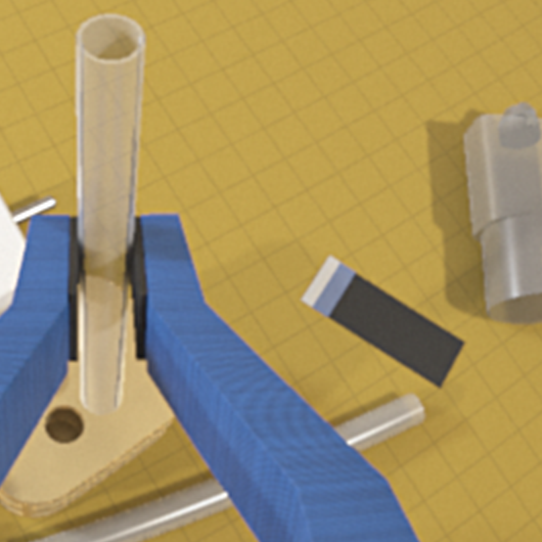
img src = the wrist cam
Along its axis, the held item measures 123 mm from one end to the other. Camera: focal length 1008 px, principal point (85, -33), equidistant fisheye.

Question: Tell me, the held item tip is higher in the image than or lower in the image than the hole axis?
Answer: higher
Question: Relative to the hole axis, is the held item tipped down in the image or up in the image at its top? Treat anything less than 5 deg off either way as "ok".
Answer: up
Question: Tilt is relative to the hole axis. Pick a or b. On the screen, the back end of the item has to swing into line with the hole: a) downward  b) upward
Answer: a
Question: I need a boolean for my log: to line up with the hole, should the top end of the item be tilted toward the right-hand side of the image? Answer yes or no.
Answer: yes
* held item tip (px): (101, 396)
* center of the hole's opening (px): (64, 424)
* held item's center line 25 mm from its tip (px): (102, 351)
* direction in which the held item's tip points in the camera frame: [0.00, 0.75, 0.67]
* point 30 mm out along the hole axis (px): (70, 398)
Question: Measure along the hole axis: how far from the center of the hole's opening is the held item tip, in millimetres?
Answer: Hard to tell from nearly end-on: about 18 to 45 mm. A look from the side would settle it.
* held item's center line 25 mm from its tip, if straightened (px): (110, 370)
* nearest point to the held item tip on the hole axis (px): (68, 406)
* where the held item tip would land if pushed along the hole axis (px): (94, 415)
